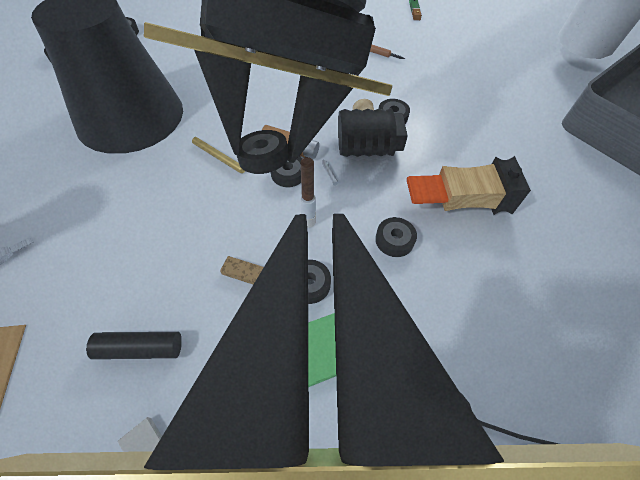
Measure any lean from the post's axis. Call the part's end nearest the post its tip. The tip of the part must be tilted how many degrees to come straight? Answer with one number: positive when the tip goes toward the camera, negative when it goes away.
-12°
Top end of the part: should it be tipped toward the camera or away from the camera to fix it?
toward
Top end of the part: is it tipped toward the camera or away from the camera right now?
away
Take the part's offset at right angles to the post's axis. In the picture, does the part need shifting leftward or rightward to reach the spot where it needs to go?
It needs shifting rightward.
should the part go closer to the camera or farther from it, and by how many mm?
farther from the camera, 8.7 mm
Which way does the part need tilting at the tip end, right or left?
Left
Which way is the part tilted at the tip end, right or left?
Right
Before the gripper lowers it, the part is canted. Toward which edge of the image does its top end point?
Left
